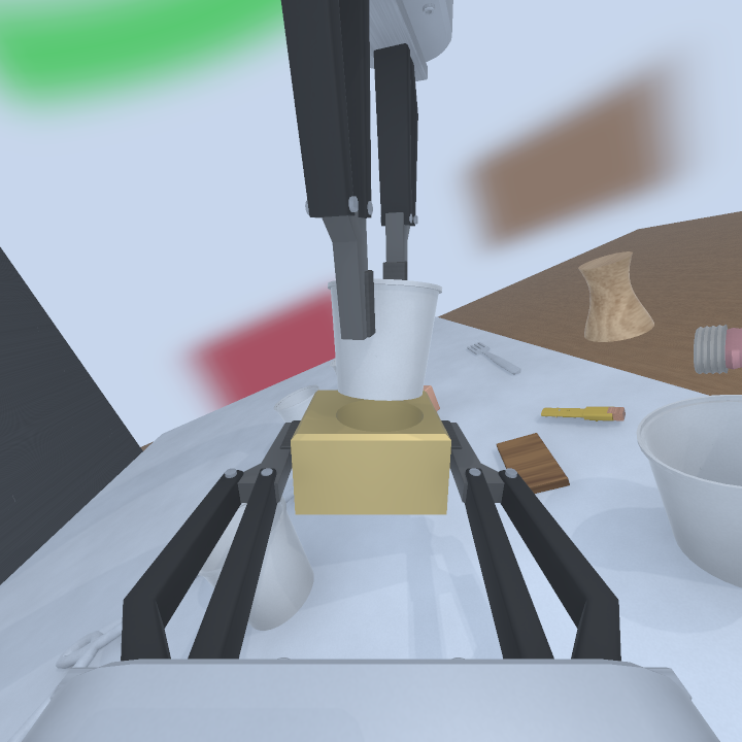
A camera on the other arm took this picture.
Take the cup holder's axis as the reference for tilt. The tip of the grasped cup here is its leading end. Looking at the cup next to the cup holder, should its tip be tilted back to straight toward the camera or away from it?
Its tip should be tilted back away from the camera.
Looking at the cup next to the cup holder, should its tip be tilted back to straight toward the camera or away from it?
Its tip should be tilted back away from the camera.
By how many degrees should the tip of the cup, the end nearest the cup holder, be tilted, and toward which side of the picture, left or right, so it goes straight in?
2° to the right
